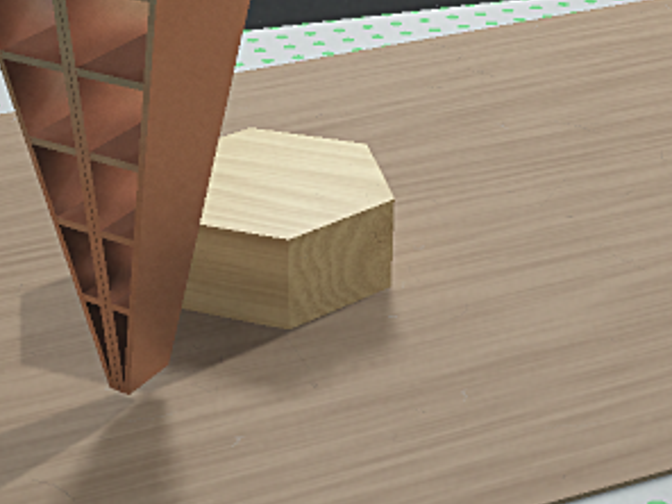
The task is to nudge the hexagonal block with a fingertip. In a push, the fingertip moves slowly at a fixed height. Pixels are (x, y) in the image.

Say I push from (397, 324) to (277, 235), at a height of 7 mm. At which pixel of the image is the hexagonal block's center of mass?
(268, 222)

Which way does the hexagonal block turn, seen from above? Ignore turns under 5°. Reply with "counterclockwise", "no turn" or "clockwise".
counterclockwise
